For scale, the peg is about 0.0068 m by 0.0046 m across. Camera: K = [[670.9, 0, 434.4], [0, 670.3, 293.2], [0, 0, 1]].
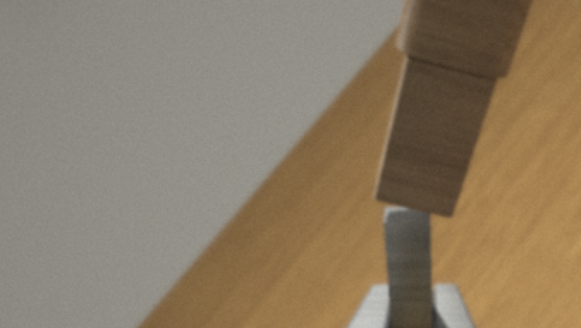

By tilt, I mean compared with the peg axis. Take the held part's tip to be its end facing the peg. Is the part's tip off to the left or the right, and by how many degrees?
The left, 15°
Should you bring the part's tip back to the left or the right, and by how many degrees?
The right, 15°
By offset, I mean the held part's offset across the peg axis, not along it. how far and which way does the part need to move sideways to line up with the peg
1.2 mm left
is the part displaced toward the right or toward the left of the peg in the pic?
toward the right
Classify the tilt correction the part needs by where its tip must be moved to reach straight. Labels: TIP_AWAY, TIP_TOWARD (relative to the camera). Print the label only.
TIP_TOWARD
